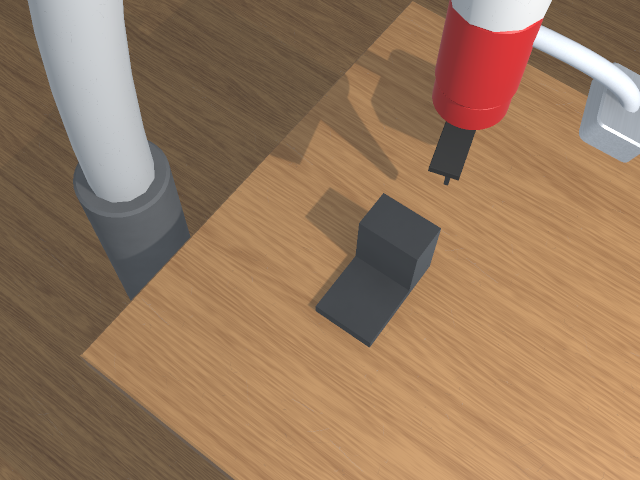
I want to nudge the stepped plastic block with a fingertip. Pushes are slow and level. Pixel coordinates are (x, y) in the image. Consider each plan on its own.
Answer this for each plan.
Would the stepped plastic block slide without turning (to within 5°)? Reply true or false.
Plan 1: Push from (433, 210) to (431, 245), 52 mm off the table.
false
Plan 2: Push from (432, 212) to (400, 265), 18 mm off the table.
false
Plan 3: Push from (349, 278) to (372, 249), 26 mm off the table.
false
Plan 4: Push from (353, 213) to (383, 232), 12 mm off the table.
false
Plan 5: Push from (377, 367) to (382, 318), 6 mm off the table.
false
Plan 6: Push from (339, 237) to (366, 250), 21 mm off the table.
true
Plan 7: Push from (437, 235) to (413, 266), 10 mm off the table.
false
